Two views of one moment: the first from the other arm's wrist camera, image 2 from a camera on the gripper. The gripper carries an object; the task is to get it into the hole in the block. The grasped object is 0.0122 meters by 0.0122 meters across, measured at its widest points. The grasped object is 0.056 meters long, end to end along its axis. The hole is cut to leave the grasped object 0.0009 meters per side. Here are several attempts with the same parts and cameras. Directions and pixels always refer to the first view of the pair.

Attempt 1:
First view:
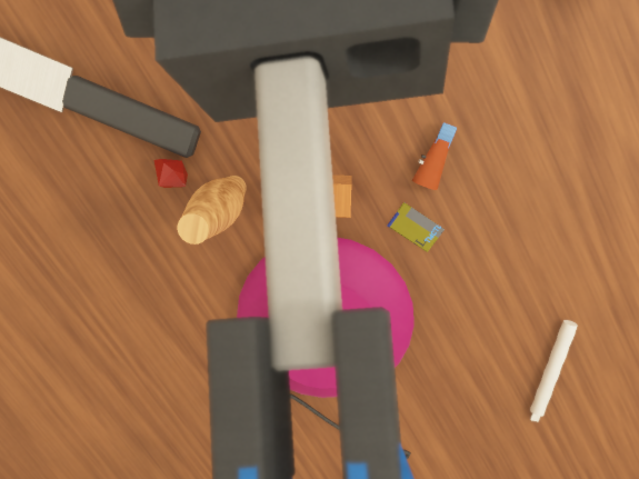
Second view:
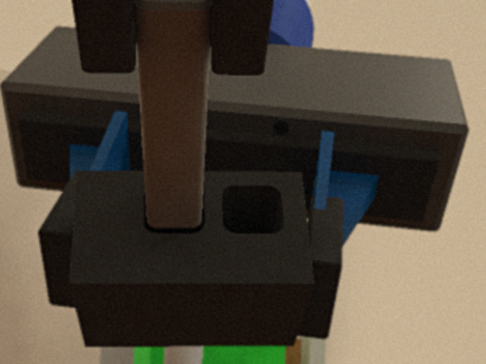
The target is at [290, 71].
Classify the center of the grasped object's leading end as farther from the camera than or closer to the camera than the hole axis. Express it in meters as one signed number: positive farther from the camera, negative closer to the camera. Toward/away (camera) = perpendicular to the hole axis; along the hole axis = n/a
0.0000

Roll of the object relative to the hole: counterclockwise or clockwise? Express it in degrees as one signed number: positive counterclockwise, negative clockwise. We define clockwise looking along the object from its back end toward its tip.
0

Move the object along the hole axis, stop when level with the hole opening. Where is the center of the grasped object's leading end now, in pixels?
[290, 71]

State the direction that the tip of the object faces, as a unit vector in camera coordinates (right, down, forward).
[-0.07, -0.99, 0.13]

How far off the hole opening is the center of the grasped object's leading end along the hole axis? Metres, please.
0.0002 m

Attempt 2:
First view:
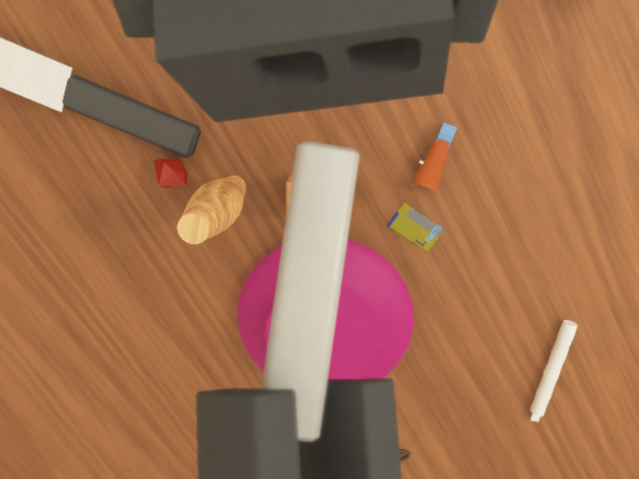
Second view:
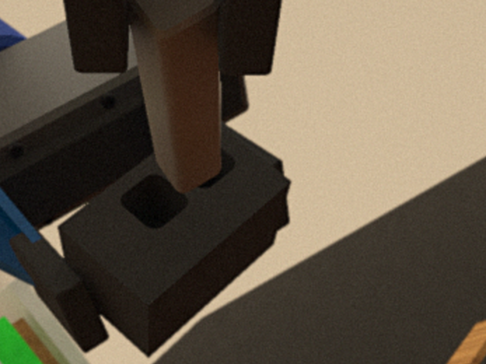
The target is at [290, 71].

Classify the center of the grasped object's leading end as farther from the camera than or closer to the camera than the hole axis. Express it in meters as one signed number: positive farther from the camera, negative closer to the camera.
0.0051

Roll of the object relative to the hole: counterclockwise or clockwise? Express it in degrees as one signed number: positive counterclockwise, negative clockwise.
-14

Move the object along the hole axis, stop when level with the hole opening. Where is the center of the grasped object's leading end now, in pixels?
[322, 81]

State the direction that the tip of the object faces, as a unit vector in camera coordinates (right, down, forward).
[0.14, -0.99, 0.02]

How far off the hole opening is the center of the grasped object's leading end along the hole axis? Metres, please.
0.0145 m

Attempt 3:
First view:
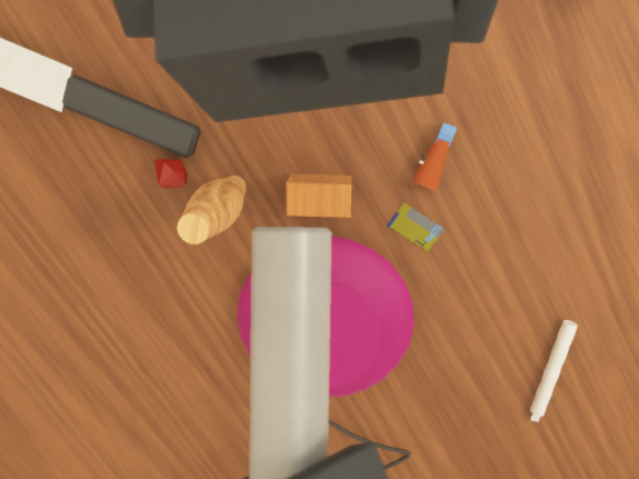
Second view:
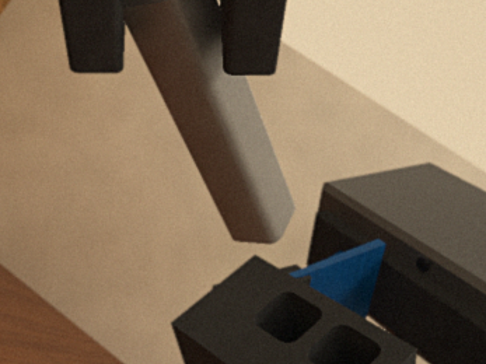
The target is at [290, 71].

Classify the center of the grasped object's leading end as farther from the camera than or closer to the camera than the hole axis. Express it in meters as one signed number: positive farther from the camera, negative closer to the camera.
0.0017

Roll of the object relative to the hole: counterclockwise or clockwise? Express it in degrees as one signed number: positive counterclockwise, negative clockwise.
20

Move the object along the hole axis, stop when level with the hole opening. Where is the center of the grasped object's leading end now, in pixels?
[282, 75]

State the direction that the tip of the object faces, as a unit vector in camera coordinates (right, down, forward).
[0.02, -1.00, -0.04]

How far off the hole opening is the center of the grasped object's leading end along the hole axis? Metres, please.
0.0302 m

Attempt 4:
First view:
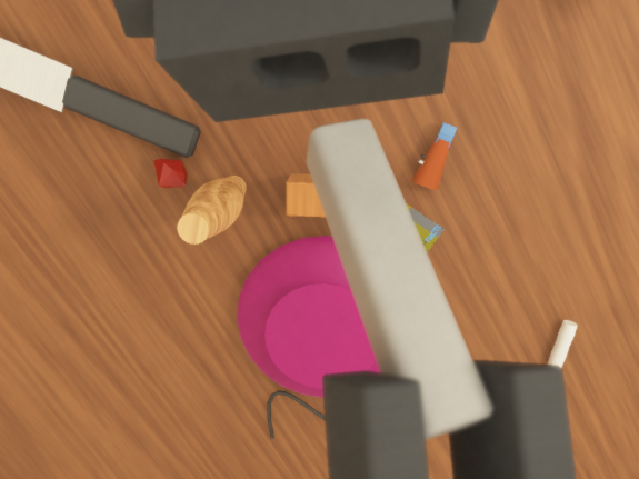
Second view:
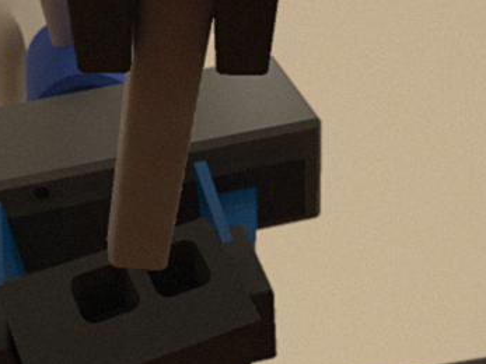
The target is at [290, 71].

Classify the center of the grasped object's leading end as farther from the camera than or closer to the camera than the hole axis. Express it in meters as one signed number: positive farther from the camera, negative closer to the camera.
0.0010

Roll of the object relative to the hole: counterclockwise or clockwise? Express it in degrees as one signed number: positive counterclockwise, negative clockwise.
-18

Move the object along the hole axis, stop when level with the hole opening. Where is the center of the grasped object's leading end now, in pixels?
[331, 71]

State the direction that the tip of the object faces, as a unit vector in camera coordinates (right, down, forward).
[-0.30, -0.87, 0.39]

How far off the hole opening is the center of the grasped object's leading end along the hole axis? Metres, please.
0.0140 m

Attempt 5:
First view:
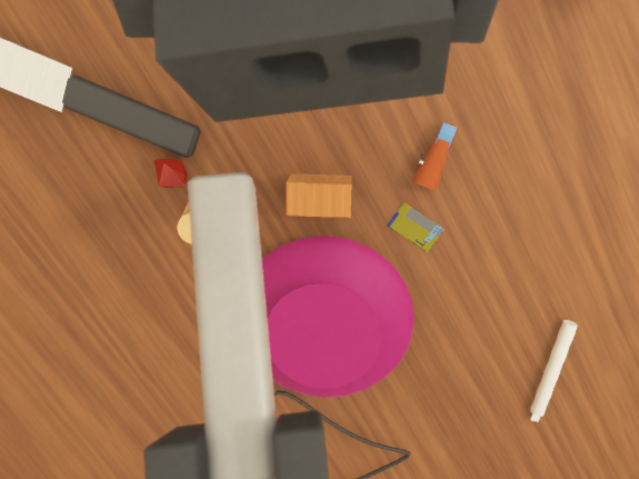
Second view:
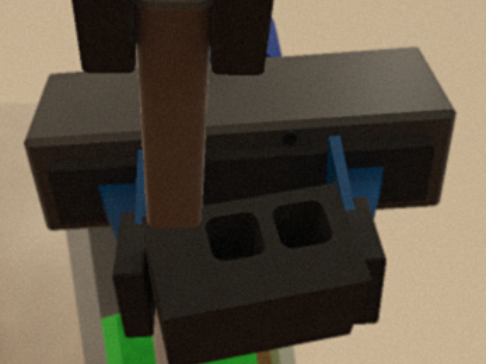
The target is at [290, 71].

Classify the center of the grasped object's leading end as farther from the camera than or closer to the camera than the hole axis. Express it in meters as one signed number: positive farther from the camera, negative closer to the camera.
0.0067

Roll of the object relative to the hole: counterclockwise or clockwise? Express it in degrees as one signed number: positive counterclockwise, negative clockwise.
-11

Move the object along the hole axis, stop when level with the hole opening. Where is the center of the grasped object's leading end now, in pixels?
[217, 88]

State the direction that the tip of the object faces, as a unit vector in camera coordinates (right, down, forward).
[-0.11, -0.98, 0.15]

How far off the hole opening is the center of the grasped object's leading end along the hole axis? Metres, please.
0.0195 m

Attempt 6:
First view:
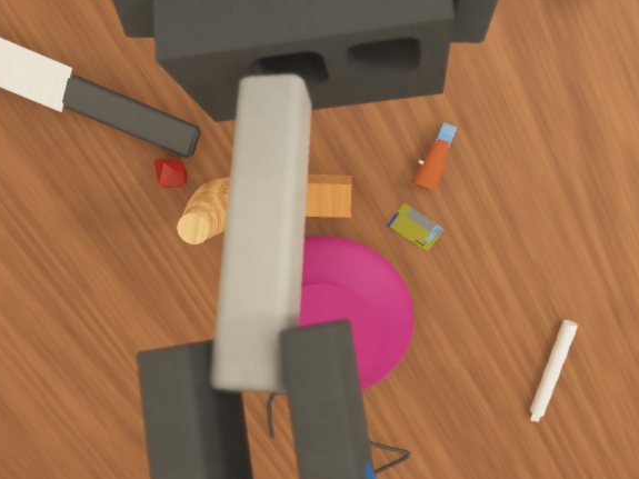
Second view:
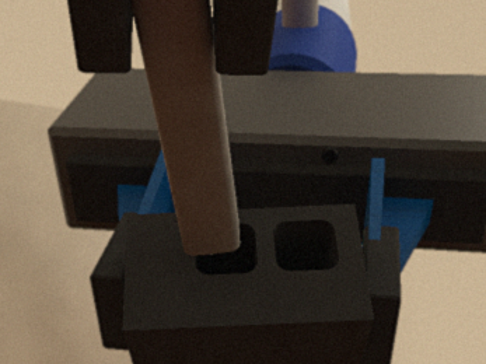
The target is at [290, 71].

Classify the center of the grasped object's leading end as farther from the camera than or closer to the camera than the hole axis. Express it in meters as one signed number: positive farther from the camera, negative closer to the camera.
0.0002

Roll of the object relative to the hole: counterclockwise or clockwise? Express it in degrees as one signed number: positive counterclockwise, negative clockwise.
0

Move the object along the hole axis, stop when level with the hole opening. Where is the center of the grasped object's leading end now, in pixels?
[275, 72]

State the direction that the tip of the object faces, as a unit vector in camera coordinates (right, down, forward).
[0.04, -0.96, 0.29]

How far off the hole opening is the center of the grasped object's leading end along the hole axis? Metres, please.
0.0038 m
